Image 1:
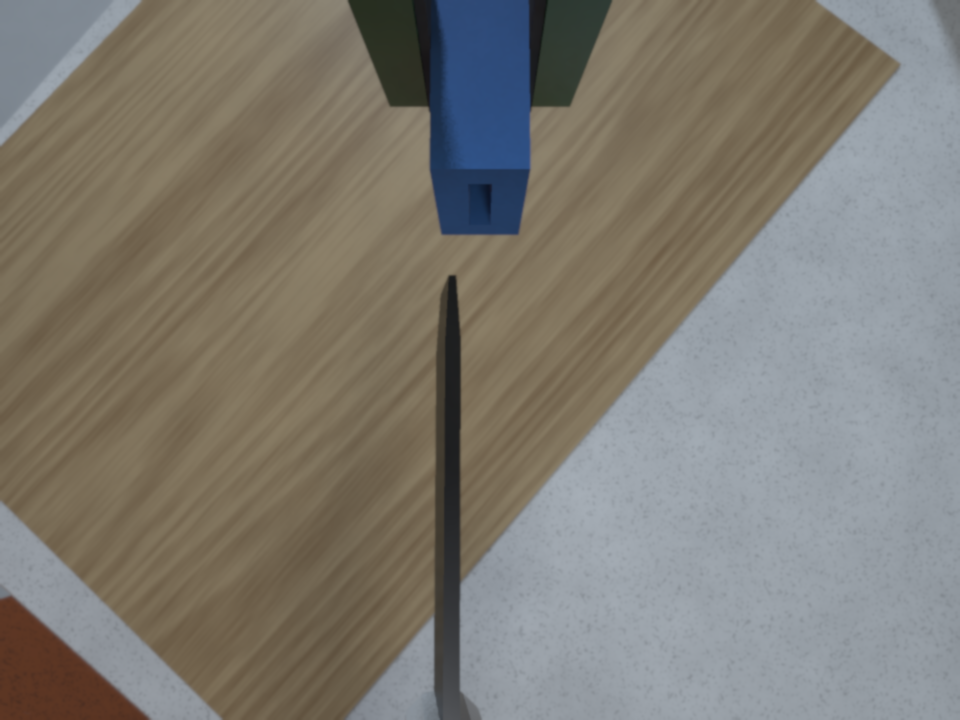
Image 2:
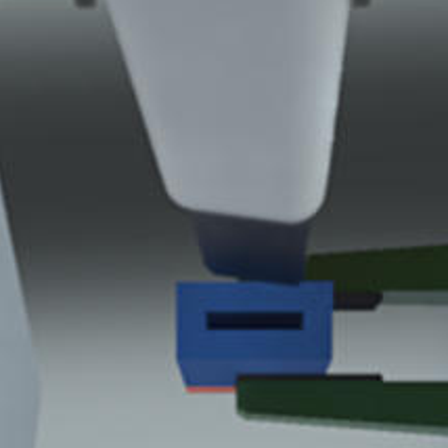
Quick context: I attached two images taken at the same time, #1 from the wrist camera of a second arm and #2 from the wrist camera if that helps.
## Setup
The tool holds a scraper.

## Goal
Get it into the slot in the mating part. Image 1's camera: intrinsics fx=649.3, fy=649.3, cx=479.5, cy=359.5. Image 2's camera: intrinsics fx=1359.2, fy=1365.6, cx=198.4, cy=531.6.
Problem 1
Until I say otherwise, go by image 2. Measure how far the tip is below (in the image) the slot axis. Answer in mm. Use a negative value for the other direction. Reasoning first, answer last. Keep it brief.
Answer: Tip at [256, 277], slot at [254, 320]
Gap along the axis ≈ 10.8 mm
Pushed straight in, it lands at [255, 292]
Its miss has a component of 28.1 px toward the top of the picture
Scale that way ≈ 6.74 px/mm
Offset = 28.1 / 6.74 = 4.2 mm
=> -4.2
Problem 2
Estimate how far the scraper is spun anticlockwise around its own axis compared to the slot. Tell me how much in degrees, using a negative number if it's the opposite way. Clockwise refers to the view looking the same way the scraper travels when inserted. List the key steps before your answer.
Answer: Across its tip, its midline runs from [215, 272] to [297, 283]
Matched to the slot, that would run from [214, 278] to [297, 277]
So it's rolled about 8° clockwise
=> -8
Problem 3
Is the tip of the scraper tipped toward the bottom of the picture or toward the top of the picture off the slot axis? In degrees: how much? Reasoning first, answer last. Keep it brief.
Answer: Tip at [256, 277]
50 mm back along its center line: [247, 181]
If it were straight, that would be at [260, 180]
The difference has a component of 0.1 px toward the bottom of the picture
At about 9.63 px/mm, that's 0.1 / 9.63 = 0.0 mm
Its tail end leans asin(0.0 / 50) = 0° that way
=> 0 degrees
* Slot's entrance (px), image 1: [480, 206]
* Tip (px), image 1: [447, 285]
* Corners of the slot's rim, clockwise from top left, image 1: [467, 184], [492, 184], [490, 225], [469, 225]
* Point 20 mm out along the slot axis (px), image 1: [480, 355]
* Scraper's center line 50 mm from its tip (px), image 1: [445, 689]
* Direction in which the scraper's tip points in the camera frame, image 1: [0.00, -0.99, 0.11]
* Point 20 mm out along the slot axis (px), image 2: [255, 295]
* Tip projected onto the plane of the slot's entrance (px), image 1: [448, 205]
